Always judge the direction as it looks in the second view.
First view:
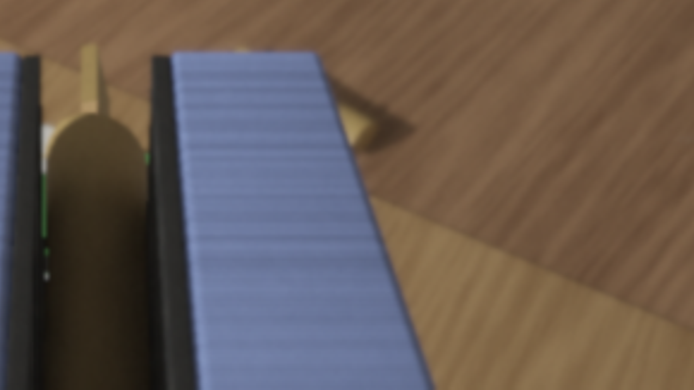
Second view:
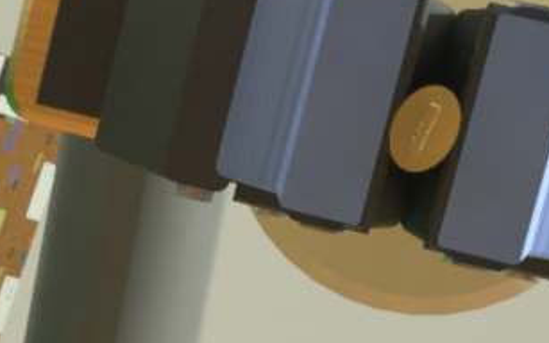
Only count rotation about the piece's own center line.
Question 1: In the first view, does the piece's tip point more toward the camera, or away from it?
away
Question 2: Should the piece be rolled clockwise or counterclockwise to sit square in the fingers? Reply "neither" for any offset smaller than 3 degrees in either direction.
counterclockwise
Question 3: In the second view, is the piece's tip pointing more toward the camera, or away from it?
toward
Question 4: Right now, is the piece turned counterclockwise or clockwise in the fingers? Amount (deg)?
clockwise, 11 degrees
